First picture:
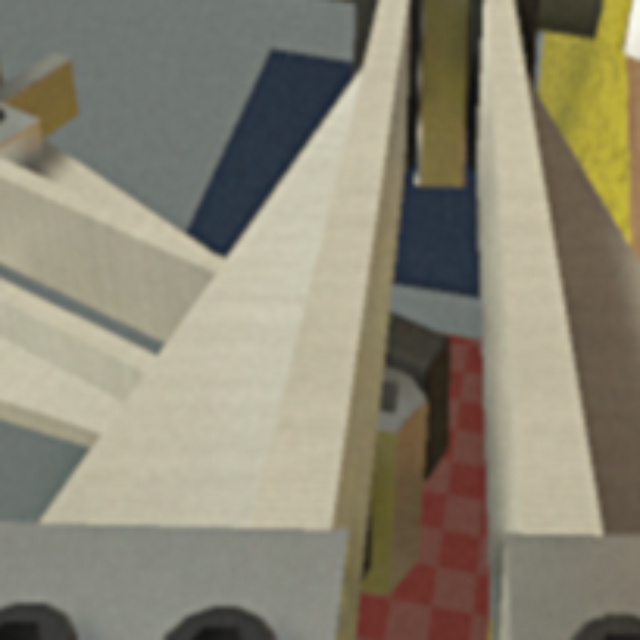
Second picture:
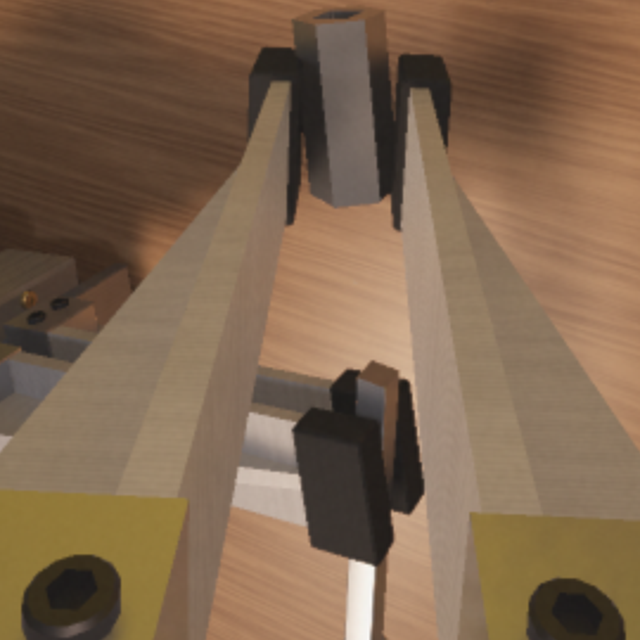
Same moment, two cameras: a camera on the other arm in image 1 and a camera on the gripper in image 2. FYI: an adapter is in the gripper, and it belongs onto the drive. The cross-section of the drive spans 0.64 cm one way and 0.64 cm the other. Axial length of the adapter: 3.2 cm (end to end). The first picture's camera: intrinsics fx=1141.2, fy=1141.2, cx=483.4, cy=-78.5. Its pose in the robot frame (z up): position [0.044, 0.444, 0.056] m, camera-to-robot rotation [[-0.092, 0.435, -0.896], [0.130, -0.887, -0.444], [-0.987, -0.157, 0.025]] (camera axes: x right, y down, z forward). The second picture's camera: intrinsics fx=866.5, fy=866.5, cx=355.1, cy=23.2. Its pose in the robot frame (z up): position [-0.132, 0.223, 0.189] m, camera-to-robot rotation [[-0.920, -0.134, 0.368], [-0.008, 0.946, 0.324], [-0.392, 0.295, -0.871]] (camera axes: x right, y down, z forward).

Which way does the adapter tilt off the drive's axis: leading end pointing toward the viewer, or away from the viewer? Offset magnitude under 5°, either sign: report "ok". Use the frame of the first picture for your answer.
away
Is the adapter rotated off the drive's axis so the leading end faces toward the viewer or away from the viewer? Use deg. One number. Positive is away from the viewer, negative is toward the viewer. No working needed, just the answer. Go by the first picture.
8
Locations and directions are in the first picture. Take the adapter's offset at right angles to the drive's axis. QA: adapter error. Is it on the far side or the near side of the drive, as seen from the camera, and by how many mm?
Near side, 2.2 mm
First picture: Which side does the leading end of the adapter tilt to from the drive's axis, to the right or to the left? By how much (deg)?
right, 1°
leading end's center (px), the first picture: [376, 396]
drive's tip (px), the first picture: [440, 171]
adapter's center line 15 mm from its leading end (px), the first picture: [373, 473]
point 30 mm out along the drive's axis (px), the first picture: [434, 329]
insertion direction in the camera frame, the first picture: [0.05, -0.90, -0.44]
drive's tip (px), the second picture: [378, 374]
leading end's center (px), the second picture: [354, 191]
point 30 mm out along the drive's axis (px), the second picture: [386, 234]
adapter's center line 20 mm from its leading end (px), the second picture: [344, 81]
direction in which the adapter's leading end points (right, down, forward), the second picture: [0.09, 0.98, 0.20]
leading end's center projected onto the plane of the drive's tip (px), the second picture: [345, 394]
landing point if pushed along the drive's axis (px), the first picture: [378, 181]
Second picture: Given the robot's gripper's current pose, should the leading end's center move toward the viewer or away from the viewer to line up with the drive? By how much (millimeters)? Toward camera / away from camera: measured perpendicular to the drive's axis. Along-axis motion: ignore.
away, 6.5 mm
